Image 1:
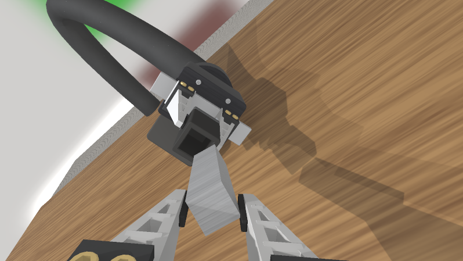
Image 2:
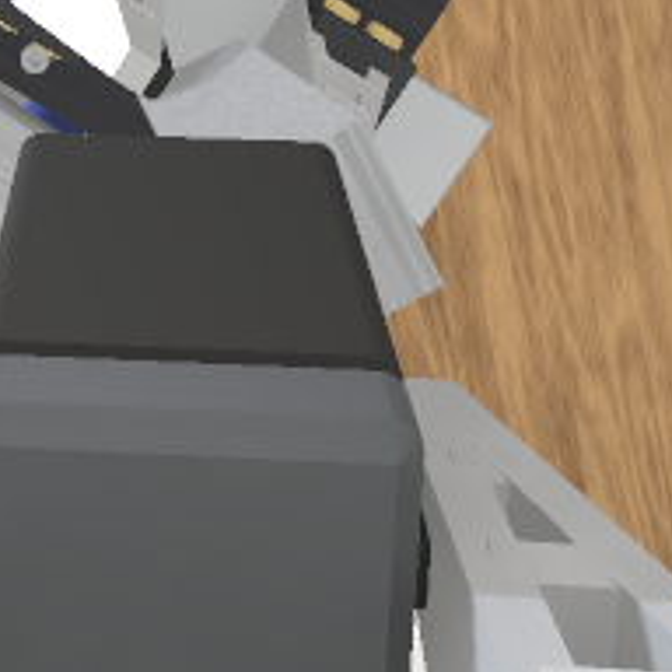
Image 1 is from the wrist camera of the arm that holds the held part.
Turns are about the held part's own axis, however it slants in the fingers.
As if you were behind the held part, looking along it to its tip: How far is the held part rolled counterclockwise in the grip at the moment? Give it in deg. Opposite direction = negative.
31.9
